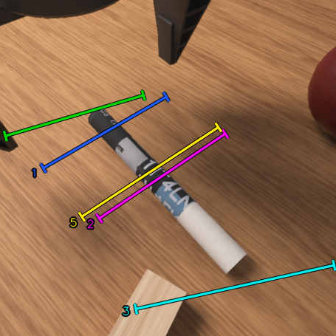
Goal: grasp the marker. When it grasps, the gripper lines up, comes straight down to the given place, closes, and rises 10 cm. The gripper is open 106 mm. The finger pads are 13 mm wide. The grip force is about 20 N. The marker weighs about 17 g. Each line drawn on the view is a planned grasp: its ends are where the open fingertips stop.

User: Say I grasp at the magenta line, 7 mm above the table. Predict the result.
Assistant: It's held firmly, and lifts cleanly.
